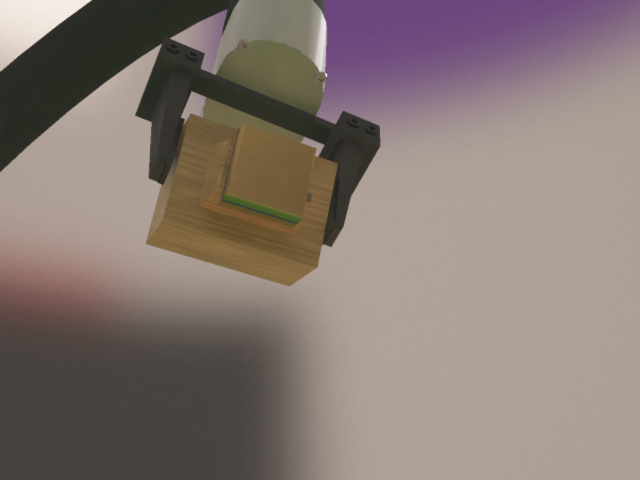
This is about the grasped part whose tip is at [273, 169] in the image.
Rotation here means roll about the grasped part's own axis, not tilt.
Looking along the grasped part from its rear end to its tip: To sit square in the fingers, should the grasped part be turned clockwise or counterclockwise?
counterclockwise
